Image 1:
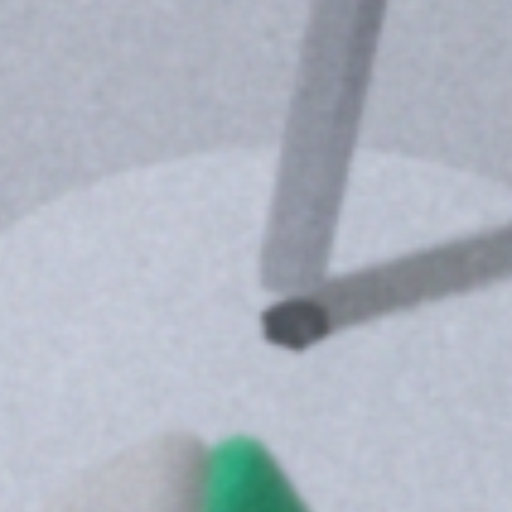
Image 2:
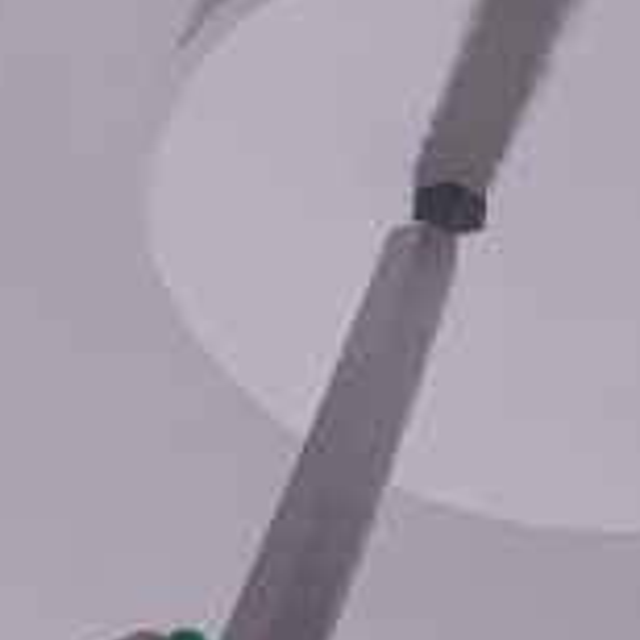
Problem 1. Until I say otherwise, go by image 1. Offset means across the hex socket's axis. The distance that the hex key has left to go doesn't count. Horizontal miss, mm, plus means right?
-0.7 mm
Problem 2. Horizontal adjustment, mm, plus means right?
0.7 mm
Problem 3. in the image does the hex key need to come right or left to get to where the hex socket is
right
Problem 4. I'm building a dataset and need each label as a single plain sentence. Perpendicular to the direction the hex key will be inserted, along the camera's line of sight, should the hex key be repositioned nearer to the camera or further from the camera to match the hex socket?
It should be repositioned nearer to the camera.
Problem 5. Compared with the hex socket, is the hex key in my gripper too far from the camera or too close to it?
It's too far from the camera.
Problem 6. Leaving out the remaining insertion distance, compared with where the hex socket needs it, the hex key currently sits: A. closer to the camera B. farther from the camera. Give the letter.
B
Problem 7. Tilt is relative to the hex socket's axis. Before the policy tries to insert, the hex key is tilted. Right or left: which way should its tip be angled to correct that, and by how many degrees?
Right, 8 degrees
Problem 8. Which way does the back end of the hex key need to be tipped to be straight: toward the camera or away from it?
The back end needs to be tipped toward the camera.
